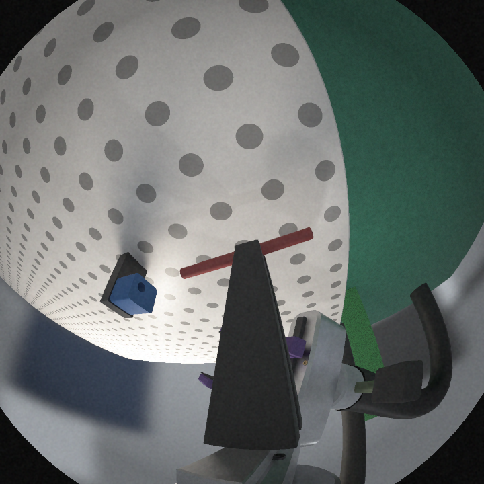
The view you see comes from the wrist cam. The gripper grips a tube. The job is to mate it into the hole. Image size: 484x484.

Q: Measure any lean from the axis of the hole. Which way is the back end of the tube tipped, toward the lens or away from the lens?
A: Away from the lens
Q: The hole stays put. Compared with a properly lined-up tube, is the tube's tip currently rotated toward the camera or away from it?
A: The tip is rotated 3° toward the camera.
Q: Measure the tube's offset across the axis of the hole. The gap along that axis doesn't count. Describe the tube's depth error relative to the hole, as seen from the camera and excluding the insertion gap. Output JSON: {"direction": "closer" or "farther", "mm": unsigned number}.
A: {"direction": "farther", "mm": 3.3}
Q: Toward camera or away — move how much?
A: 3.3 mm toward the camera.
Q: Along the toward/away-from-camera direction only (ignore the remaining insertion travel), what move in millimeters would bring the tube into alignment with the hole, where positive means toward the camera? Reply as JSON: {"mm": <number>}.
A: {"mm": 3.3}
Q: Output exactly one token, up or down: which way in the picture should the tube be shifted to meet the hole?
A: down
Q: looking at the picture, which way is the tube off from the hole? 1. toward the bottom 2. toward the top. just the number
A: 2
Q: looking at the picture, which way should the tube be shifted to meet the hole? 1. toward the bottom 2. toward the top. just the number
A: 1
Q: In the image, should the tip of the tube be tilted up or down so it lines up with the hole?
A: up
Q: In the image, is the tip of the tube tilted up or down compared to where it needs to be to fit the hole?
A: down
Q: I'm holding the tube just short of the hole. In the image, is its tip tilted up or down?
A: Down
